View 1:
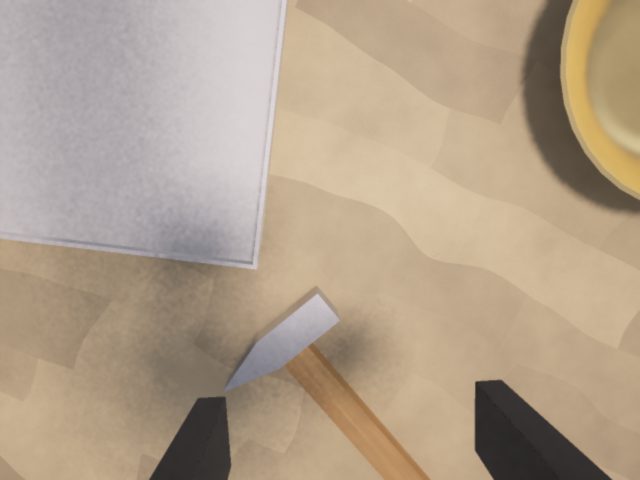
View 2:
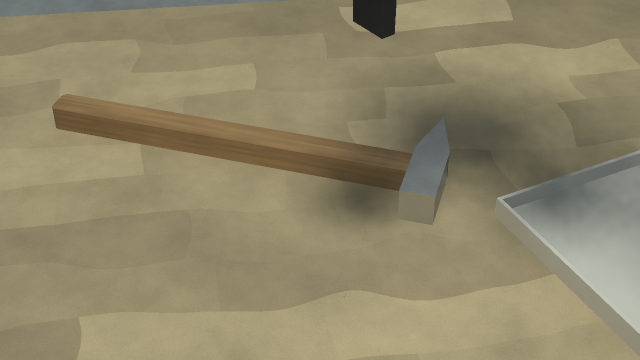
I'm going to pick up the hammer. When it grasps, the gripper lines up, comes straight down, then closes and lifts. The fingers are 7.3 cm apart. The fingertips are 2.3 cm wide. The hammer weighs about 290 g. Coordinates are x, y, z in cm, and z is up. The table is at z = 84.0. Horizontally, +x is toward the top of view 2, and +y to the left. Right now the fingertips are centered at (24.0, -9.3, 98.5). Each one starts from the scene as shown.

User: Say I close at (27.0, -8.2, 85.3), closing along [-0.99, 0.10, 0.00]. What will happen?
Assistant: It's held firmly, and lifts cleanly.

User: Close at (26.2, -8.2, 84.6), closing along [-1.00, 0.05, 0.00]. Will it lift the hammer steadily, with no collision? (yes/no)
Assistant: yes

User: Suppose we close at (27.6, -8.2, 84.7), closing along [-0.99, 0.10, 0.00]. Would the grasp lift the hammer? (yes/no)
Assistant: yes
